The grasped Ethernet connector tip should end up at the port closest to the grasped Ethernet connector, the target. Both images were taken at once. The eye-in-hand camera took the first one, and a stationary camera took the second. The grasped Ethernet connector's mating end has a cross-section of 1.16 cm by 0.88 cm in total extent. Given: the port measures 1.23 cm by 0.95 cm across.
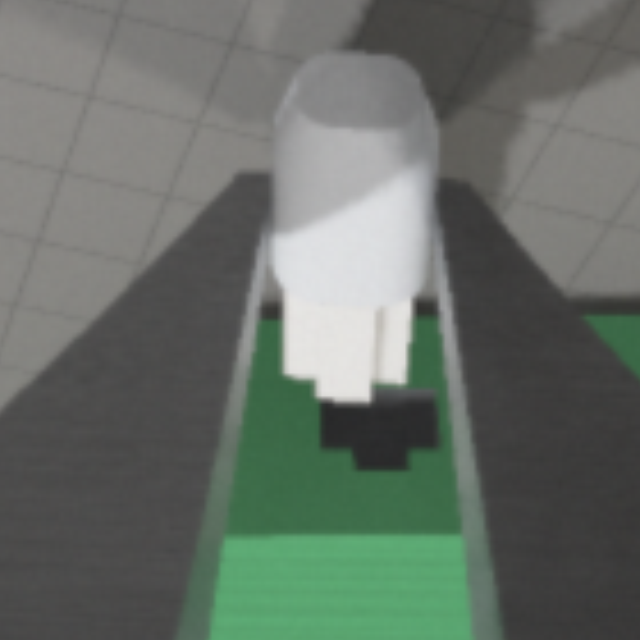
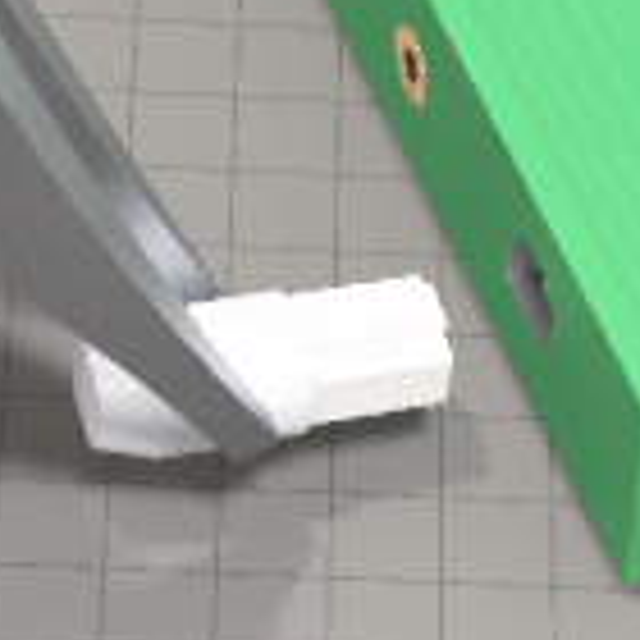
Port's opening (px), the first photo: [379, 418]
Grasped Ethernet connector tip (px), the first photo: [345, 351]
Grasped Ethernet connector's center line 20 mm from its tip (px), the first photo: [351, 221]
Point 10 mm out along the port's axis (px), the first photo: [378, 358]
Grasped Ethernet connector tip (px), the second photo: [433, 338]
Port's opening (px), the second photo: [529, 294]
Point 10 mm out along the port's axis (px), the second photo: [440, 315]
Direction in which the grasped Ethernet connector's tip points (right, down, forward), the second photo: [0.94, -0.12, 0.32]
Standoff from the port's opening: 12.0 mm
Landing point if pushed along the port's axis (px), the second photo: [541, 313]
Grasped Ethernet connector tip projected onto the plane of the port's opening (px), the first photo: [347, 424]
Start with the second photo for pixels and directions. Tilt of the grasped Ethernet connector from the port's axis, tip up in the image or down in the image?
Down
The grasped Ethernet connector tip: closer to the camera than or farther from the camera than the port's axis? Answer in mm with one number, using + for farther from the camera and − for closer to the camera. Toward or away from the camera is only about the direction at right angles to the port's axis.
-2.6
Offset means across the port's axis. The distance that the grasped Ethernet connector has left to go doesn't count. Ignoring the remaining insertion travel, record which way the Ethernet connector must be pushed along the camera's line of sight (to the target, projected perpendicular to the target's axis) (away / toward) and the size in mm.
Away, 2.6 mm
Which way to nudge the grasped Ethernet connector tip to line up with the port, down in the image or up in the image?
Up
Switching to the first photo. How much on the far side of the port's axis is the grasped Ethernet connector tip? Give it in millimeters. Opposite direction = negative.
-0.7
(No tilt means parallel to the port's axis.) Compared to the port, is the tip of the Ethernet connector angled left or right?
Left.
